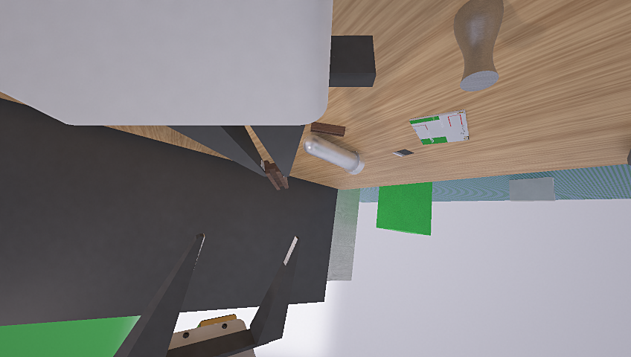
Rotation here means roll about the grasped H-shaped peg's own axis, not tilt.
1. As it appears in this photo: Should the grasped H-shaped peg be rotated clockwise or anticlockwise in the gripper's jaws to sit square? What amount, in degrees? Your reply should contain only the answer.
11.1° clockwise
